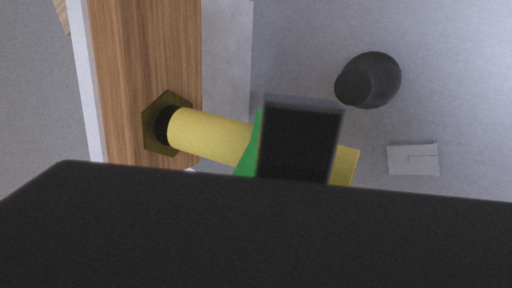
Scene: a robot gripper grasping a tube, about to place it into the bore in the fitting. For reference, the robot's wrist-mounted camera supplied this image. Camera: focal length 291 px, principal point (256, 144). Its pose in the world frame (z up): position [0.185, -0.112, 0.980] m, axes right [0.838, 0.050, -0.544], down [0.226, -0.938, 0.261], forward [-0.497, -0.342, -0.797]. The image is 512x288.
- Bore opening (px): (171, 125)
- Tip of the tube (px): (181, 128)
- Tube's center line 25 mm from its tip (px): (224, 140)
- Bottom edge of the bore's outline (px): (165, 145)
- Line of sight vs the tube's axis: 55°
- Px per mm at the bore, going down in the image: 1.9
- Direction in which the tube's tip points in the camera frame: [-0.90, -0.25, 0.35]
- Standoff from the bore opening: 7.3 mm
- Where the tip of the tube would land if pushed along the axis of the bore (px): (171, 125)
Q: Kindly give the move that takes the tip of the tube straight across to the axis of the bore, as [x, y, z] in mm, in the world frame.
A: [0.0, 0.0, 0.0]
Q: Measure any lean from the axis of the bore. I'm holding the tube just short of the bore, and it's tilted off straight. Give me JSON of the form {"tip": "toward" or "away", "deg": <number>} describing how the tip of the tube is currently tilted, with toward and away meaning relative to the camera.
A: {"tip": "toward", "deg": 9}
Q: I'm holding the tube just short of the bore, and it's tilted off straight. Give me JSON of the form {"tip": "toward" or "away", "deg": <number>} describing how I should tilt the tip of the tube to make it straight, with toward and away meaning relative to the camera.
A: {"tip": "away", "deg": 9}
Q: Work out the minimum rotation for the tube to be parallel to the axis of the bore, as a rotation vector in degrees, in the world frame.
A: [0, -9, 4]
